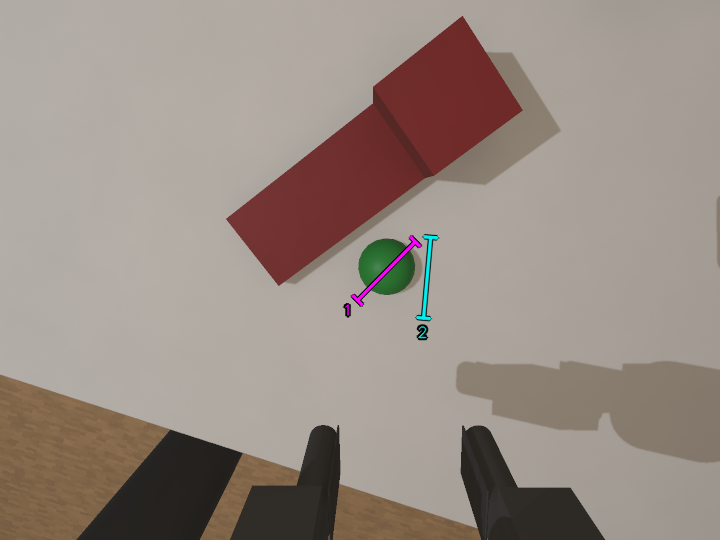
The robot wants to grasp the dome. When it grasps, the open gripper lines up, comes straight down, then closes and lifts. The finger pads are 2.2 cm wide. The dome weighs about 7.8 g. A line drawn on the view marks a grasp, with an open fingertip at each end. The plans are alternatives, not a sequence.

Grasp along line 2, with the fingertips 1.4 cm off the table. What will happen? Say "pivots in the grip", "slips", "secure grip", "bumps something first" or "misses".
misses

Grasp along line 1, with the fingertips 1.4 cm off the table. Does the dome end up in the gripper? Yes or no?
No
